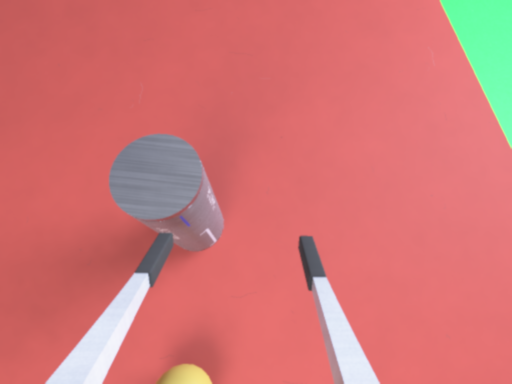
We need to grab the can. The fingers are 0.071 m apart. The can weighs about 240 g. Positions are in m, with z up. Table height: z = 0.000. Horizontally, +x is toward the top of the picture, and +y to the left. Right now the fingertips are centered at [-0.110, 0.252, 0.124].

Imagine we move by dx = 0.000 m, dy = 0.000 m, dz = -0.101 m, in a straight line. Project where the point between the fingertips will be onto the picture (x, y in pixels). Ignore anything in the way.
[242, 259]

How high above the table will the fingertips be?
0.022 m

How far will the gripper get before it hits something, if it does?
All the way

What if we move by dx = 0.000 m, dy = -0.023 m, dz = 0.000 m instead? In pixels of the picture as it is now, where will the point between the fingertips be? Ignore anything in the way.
[276, 240]

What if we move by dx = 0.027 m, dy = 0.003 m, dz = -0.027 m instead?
[234, 207]
